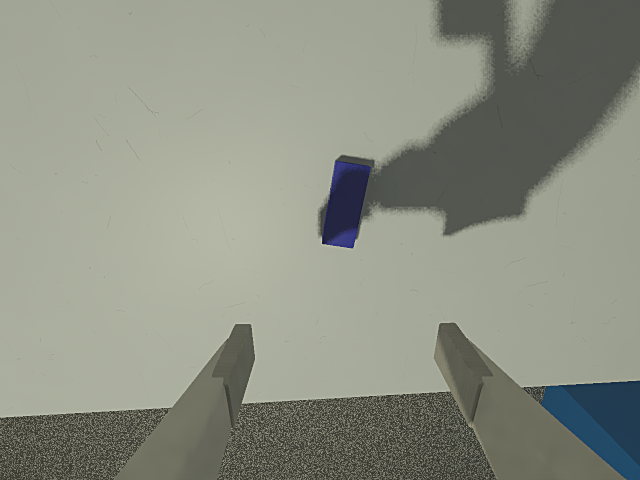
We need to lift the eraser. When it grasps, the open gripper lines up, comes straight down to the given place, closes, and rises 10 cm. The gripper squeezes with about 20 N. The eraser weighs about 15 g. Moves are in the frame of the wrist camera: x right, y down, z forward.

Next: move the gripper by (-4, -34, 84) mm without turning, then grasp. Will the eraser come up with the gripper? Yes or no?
No

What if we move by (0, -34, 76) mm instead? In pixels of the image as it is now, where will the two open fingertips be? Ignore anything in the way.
(278, 257) and (392, 256)

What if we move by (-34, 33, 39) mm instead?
(213, 372) and (352, 371)
